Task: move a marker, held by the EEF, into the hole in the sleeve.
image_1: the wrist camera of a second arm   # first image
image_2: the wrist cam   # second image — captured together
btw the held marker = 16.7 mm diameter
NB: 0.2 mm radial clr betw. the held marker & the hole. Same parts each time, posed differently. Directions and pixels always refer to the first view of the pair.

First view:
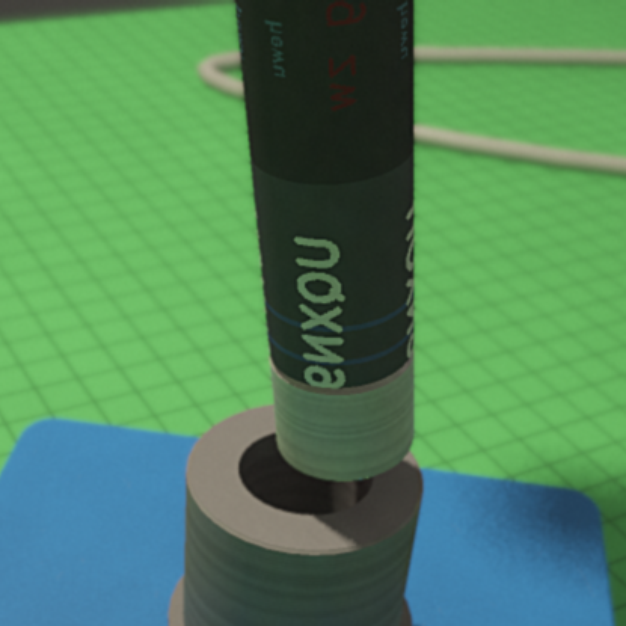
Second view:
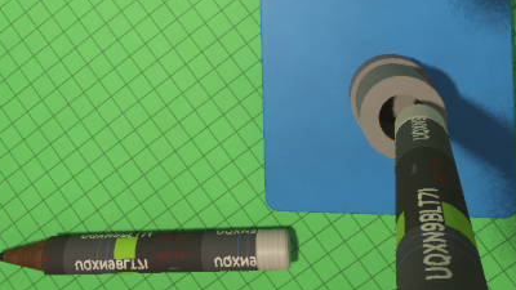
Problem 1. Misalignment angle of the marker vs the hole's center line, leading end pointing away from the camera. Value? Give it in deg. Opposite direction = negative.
+3
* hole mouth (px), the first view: (306,470)
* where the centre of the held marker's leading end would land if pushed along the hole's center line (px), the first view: (340,480)
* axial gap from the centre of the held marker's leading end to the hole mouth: 0.0063 m

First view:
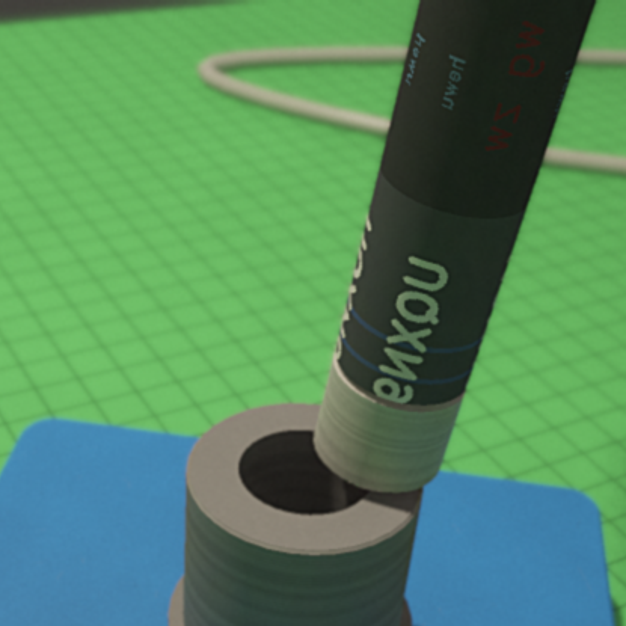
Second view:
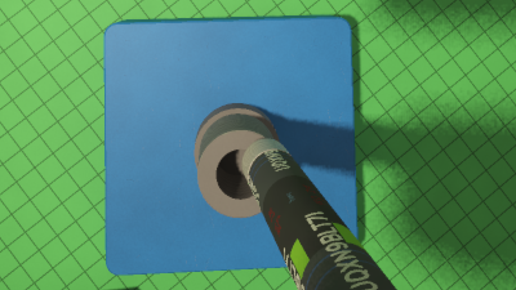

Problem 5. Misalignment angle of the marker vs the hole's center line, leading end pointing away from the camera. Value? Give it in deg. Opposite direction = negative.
+1
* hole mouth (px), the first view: (306,470)
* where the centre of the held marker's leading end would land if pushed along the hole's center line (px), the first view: (375,459)
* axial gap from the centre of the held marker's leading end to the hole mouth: 0.0009 m
